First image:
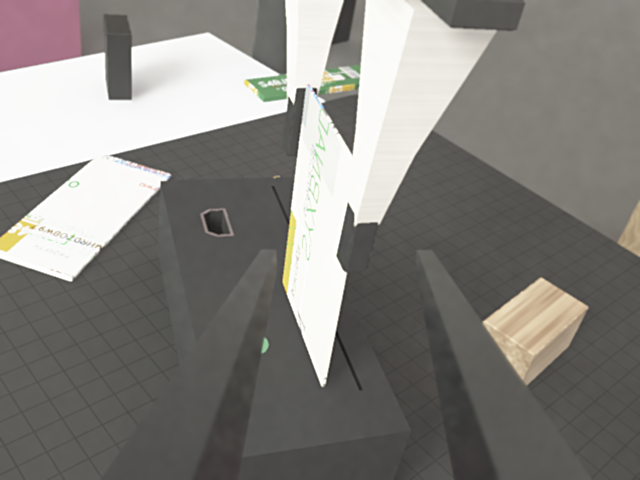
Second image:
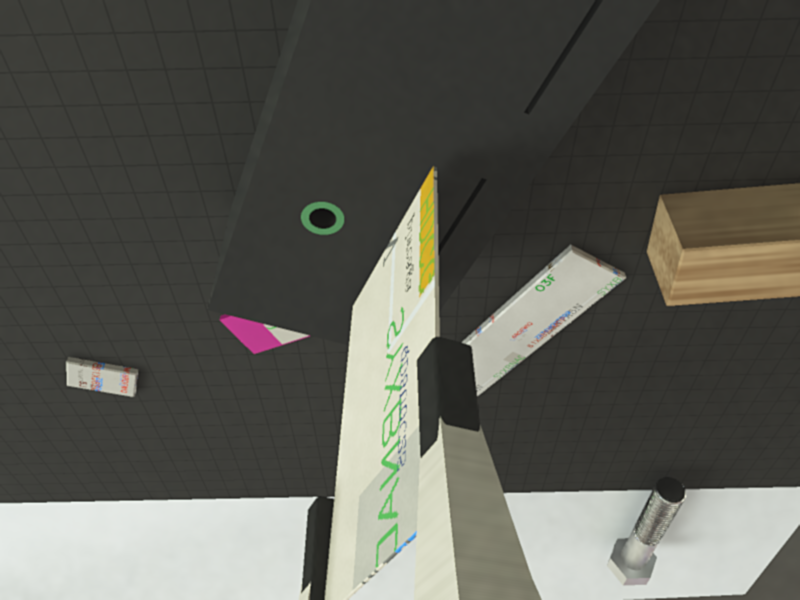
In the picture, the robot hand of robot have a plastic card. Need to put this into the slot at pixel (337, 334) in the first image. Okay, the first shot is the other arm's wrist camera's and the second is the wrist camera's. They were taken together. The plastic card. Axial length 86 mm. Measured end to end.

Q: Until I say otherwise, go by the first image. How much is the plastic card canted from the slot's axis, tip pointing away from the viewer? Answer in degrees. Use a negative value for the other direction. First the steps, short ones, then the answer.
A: Tip at (302, 330)
50 mm back along its center line: (318, 222)
If it were straight, that would be at (323, 221)
The difference has a component of 2.5 px toward the viewer
At about 1.75 px/mm, that's 2.5 / 1.75 = 1.4 mm
Its back end leans asin(1.4 / 50) = 2° that way, so its tip points away from the viewer
Final answer: 2
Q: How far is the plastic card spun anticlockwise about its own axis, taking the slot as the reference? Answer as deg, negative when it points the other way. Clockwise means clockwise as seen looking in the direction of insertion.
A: 0
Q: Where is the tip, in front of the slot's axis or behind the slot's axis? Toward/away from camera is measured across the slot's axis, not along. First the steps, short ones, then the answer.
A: The first image: tip at (302, 330), slot at (337, 334)
The second image: tip at (390, 243), slot at (436, 253)
Let g be the gap along the axis, d the offset away from the first image's camera, and s the offset to the right in the first image
s ≈ -13.1 mm
In the first image it looks -1.6 mm out along the axis: 0.73 g + 0.69 d + 0.02 s = -1.6
In the second image it looks -3.4 mm out along the axis: 0.69 g - 0.42 d + 0.58 s = -3.4
Solving: g = 3.0 mm, d = -5.1 mm
Final answer: in front
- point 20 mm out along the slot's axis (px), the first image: (346, 295)
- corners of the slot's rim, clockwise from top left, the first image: (315, 288), (318, 288), (362, 388), (358, 388)
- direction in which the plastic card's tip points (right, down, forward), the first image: [-0.12, 0.78, 0.61]
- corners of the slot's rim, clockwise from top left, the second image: (480, 180), (485, 182), (400, 313), (396, 311)
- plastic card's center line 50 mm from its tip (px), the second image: (382, 404)
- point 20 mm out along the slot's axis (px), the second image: (440, 308)
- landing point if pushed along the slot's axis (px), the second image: (390, 235)
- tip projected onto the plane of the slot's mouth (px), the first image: (301, 336)
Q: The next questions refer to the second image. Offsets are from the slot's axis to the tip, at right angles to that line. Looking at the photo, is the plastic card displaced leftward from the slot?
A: Yes
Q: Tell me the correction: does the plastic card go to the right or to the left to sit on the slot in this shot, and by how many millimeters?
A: To the right, 12.1 millimeters
